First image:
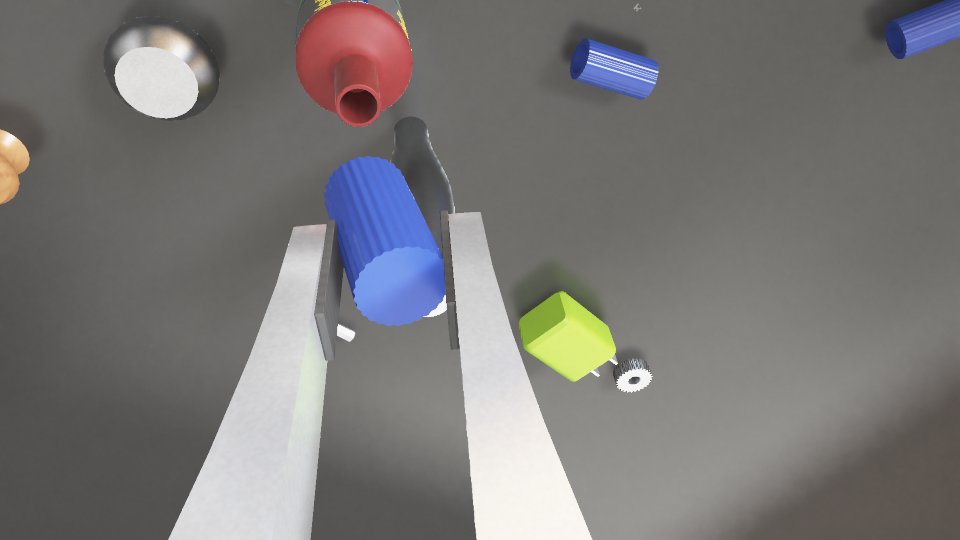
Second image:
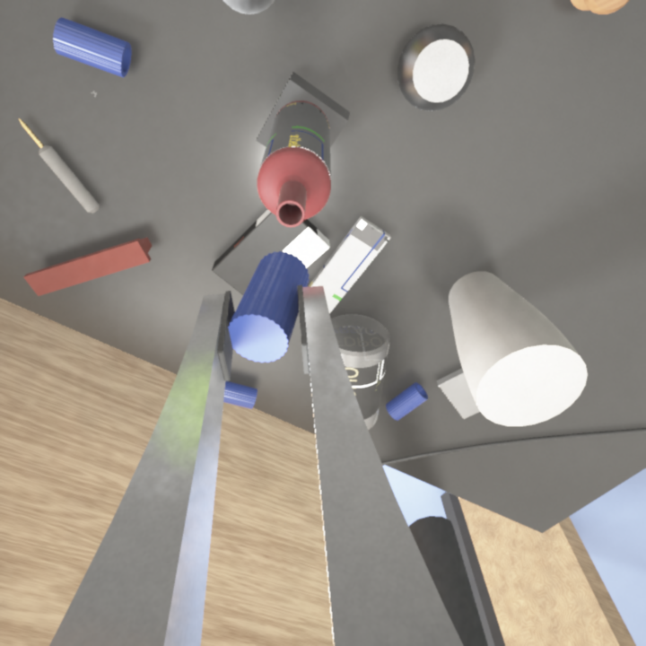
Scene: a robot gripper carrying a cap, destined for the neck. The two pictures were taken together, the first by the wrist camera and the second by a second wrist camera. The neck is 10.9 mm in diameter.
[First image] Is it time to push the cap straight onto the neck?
Not yet. Swing the cap's back end 8.6° to the left, pivoting on its leading end. Shift the cap 0.6 mm further from the camera. Then slide it straight on.
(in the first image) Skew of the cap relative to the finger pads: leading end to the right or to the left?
Left
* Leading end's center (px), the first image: (365, 193)
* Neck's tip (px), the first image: (358, 106)
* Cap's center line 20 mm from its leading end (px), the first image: (388, 250)
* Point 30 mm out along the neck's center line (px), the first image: (364, 169)
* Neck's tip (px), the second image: (290, 214)
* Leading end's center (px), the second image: (283, 274)
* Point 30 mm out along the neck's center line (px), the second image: (285, 255)
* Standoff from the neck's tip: 40.4 mm
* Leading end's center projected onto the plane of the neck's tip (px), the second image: (290, 215)
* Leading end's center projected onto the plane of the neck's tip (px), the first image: (357, 104)
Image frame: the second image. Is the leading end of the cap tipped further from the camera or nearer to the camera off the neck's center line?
Nearer
